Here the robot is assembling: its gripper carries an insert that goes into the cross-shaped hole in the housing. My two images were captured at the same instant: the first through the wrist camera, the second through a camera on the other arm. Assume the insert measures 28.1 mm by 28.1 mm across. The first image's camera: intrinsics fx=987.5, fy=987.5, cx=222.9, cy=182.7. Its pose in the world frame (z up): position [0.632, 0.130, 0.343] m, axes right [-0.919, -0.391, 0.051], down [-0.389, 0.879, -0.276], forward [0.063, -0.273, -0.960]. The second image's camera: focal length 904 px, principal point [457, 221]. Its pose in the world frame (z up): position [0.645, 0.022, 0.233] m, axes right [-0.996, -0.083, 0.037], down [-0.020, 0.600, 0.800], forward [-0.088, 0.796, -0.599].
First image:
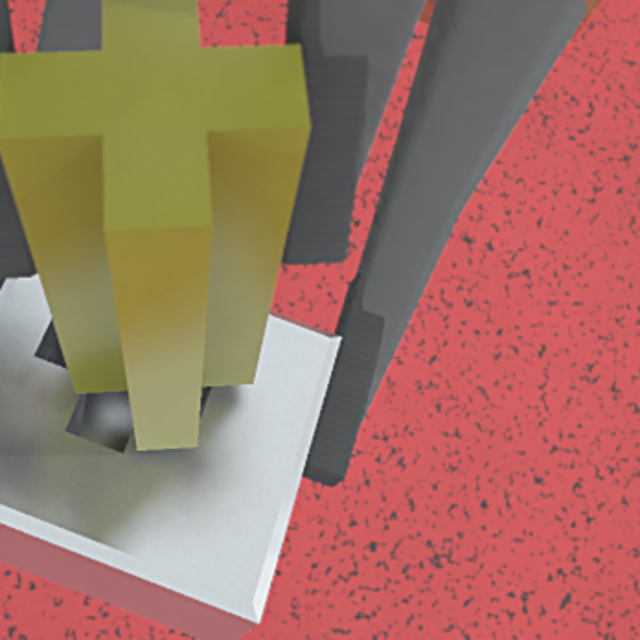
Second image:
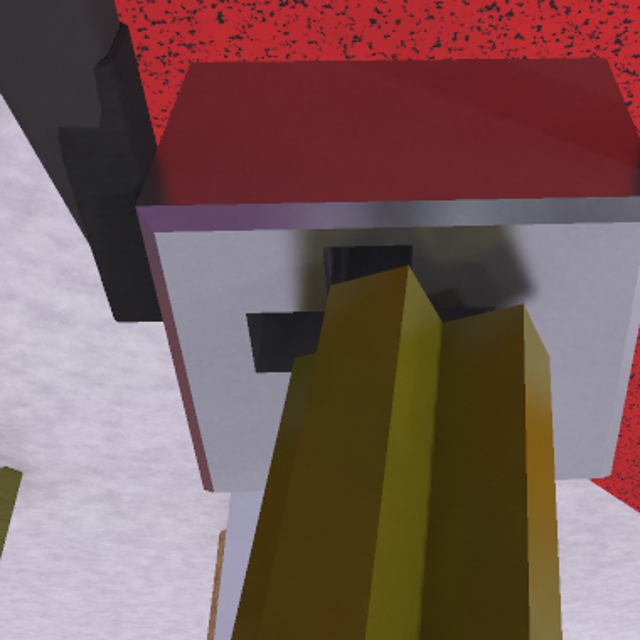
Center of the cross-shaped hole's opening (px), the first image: [127, 361]
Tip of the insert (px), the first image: [163, 360]
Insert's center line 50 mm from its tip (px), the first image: [158, 222]
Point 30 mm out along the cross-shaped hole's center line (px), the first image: [144, 283]
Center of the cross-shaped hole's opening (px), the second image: [372, 340]
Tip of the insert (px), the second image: [420, 357]
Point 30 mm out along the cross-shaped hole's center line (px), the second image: [367, 569]
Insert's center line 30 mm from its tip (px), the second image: [397, 613]
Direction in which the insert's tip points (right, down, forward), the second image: [0.04, -0.66, 0.75]
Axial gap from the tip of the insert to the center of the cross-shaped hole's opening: 3.8 mm
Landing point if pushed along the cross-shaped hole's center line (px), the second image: [420, 334]
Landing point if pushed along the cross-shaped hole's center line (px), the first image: [161, 369]

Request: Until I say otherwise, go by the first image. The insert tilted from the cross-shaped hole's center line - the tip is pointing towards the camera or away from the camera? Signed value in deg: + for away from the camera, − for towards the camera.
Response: 4

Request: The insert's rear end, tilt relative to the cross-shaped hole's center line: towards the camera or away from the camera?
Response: Towards

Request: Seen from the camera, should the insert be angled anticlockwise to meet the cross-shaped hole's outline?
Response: No

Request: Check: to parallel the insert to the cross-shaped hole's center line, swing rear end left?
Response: No
